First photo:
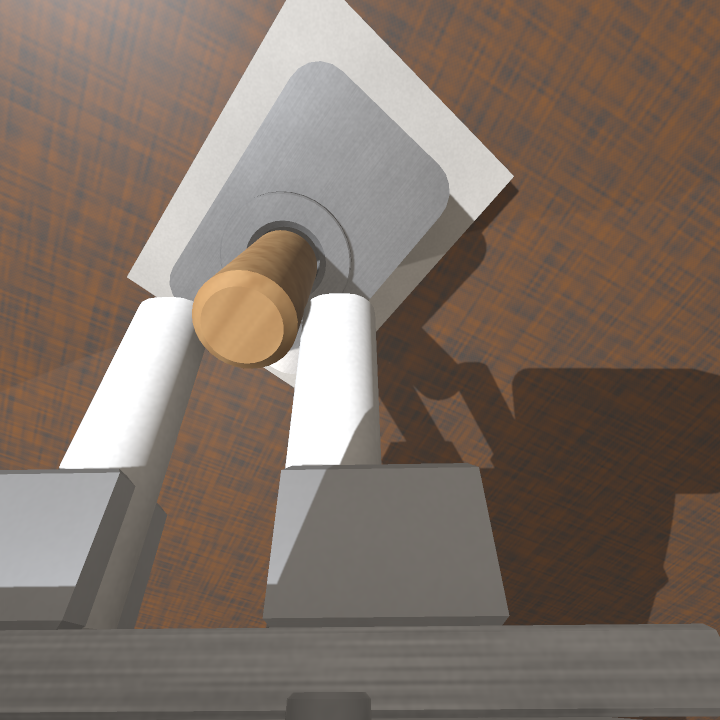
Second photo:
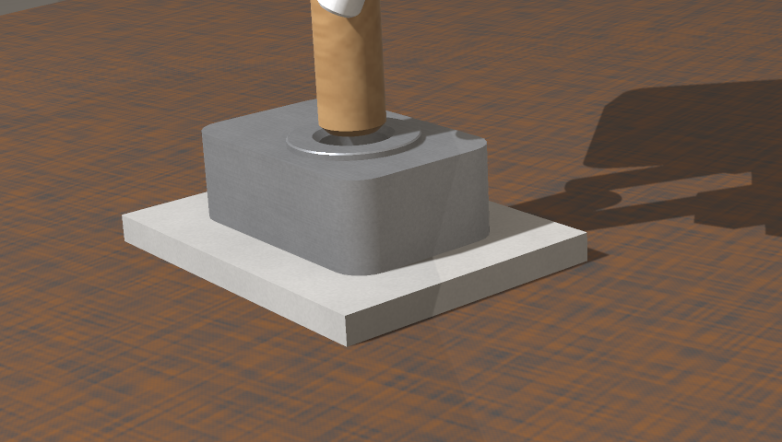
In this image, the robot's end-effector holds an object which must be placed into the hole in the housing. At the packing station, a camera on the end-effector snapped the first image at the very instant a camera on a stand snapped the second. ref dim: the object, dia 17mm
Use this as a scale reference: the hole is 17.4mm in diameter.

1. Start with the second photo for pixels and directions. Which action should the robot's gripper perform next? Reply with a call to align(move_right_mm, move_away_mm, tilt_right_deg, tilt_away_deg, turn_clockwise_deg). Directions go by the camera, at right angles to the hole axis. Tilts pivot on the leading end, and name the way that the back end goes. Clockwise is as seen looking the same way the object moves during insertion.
align(0.1, 0.1, 0, 0, 0)
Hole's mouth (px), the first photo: (285, 262)
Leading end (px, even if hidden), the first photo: (284, 263)
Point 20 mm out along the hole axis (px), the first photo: (272, 283)
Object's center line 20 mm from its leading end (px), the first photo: (270, 284)
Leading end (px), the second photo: (353, 129)
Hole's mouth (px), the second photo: (353, 134)
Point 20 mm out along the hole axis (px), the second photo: (348, 55)
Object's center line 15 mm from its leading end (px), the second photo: (349, 71)
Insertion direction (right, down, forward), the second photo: [0.05, 0.94, 0.32]
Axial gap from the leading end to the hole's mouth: 1.2 mm
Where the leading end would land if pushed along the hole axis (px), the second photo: (353, 134)
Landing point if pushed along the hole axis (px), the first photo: (285, 262)
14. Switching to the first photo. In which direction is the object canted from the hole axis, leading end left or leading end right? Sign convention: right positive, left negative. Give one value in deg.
0
